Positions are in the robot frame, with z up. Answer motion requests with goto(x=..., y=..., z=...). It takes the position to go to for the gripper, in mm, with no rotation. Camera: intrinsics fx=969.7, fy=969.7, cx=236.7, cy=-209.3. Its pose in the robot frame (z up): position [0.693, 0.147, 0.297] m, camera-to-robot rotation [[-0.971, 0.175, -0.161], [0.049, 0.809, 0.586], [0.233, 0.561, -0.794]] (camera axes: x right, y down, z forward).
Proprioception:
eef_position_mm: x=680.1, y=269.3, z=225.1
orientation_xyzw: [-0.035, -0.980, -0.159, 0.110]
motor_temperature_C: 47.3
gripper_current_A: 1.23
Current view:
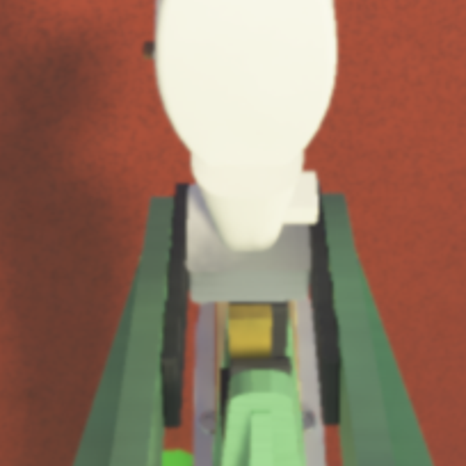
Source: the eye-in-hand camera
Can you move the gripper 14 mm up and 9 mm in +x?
goto(x=689.1, y=269.3, z=239.1)
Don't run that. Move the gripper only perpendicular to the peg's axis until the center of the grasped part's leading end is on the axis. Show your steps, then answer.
Now at x=680.1, y=269.3, z=225.1
Move by x=0.0, y=0.0, z=0.1
x: 680.1 + 0.0 = 680.1
y: 269.3 + 0.0 = 269.3
z: 225.1 + 0.1 = 225.2
Answer: goto(x=680.1, y=269.3, z=225.2)
